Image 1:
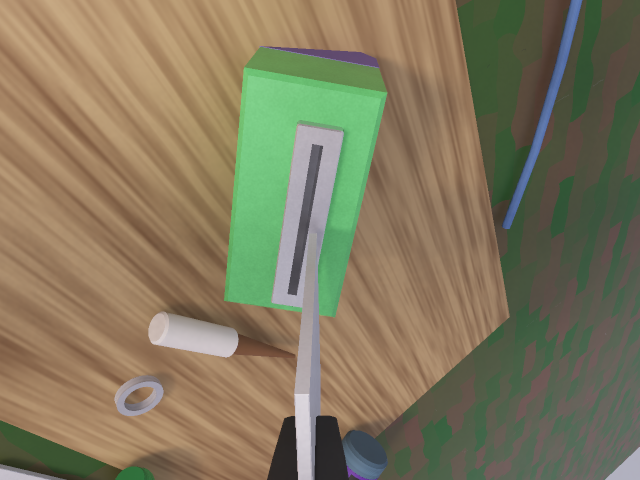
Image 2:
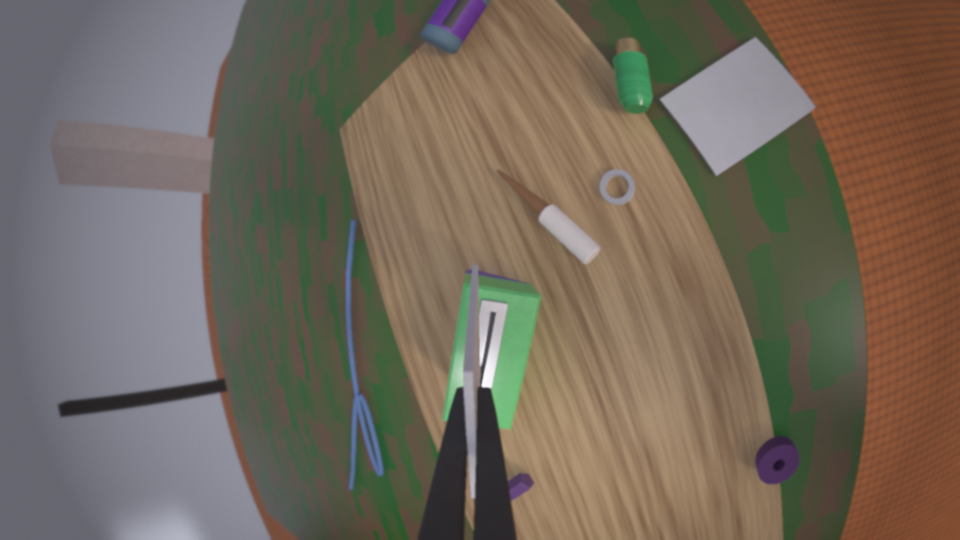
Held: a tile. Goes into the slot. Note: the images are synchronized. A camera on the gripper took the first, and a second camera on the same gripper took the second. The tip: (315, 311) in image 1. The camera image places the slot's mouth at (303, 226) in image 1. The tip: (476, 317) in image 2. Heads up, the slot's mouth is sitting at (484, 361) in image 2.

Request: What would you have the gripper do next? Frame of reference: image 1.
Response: Tilt the tile's tail end 11.4° away from the camera, pivoting on its tip. Turn it 10.9° clockwise, as seen from its tail end. Shift the tile 6.1 mm left and 26.2 mm toward the camera. Then guide it straight in.
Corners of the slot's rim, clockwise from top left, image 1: (312, 143), (323, 145), (296, 295), (287, 294)
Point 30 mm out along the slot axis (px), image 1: (297, 280)
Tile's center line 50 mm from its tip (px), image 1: (311, 409)
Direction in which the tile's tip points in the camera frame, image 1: [0.01, -0.32, 0.95]
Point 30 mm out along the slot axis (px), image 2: (485, 386)
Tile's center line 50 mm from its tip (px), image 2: (474, 381)
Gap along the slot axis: 9.5 mm
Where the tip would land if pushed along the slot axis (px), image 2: (476, 312)
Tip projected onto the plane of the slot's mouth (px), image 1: (316, 293)
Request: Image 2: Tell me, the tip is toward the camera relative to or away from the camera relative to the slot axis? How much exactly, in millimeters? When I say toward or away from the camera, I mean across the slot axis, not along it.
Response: Toward, 26.8 mm
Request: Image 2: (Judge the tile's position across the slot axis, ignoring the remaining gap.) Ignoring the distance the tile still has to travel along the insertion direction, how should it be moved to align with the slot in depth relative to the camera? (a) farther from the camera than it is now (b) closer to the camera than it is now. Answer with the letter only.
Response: a
